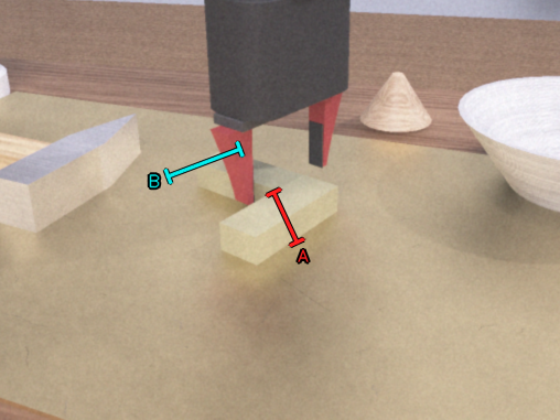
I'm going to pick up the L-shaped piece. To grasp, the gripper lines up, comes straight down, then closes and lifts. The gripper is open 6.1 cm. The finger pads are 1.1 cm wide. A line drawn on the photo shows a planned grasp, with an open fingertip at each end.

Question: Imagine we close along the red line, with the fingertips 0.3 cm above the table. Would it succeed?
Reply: No.
